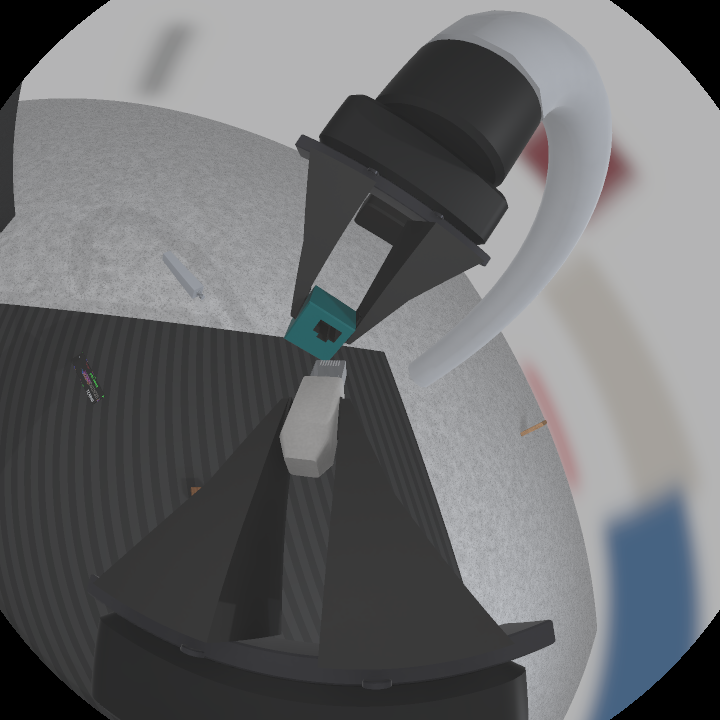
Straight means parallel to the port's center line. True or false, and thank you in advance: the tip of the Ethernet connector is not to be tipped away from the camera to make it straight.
True

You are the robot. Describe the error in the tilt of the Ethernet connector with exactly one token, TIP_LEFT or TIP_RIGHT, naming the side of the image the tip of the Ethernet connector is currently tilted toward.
TIP_RIGHT

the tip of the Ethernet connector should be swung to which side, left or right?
left

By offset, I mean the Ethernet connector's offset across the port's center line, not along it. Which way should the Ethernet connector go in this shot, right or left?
It should go left.

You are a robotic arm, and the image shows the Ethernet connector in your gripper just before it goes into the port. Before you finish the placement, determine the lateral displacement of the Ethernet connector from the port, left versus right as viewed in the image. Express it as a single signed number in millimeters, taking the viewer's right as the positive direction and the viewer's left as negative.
+4.2 mm

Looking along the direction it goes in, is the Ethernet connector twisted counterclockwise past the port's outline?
Yes.
